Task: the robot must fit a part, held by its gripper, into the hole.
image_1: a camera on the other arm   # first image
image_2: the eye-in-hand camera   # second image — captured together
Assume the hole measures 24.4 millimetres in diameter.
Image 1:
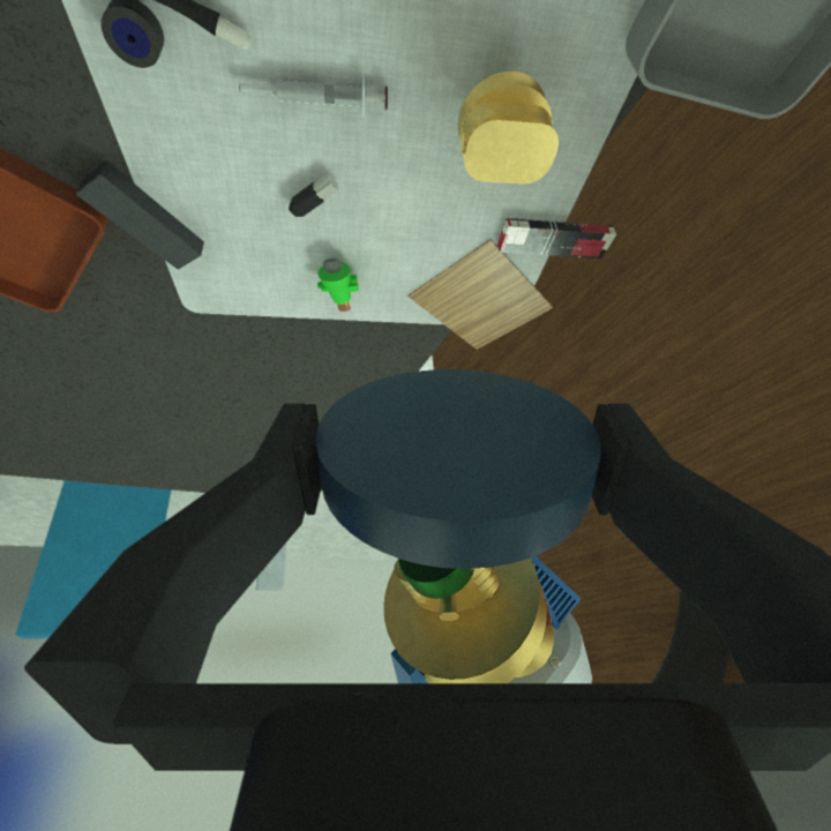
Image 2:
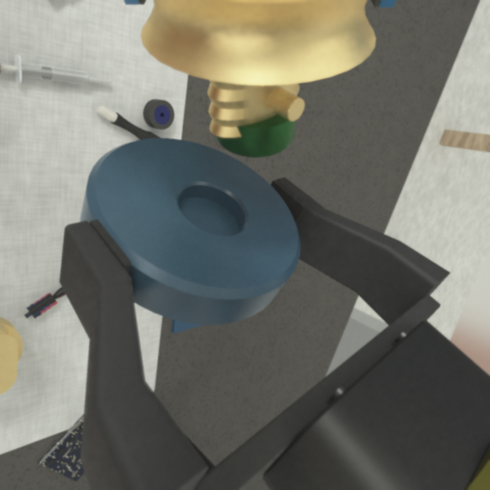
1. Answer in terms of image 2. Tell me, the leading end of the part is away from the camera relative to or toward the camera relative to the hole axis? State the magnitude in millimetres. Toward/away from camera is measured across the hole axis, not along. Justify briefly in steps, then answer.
Image 2: tip at (254, 135), hole at (213, 207)
Image 1: tip at (431, 548), hole at (447, 478)
Let g be the gap along the axis, d the offset away from image 2's camera, and s the offset to the right in image 2
s ≈ 1.6 mm
In image 2 it looks 25.2 mm out along the axis: 0.79 g + 0.61 d = 25.2
In image 1 it looks 22.4 mm out along the axis: 0.79 g - 0.32 d + 0.52 s = 22.4
Solving: g = 28.9 mm, d = 3.9 mm
Answer: away, 3.9 mm
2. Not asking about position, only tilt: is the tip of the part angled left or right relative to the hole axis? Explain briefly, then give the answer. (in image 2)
Tip at (254, 135)
30 mm back along its center line: (258, 31)
If it were straight, that would be at (302, 39)
The difference has a component of 42.7 px left
At about 3.96 px/mm, that's 42.7 / 3.96 = 10.8 mm
Its tail end leans asin(10.8 / 30) = 21° that way, so its tip points right
Answer: right
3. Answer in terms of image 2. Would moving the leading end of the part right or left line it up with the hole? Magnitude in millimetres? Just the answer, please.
left, 1.6 mm
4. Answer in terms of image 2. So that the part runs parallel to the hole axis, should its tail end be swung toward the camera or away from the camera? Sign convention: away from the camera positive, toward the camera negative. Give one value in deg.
9
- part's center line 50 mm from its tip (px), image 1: (471, 614)
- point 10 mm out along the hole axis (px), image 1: (446, 505)
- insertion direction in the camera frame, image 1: [0.00, -0.86, -0.50]
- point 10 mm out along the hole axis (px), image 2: (224, 185)
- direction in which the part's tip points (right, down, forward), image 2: [-0.01, 0.67, 0.74]
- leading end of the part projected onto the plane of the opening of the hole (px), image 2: (220, 203)
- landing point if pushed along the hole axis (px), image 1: (432, 476)
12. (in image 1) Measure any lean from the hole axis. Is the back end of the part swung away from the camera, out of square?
Yes
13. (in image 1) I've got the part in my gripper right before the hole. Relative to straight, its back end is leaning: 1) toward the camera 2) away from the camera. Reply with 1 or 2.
2
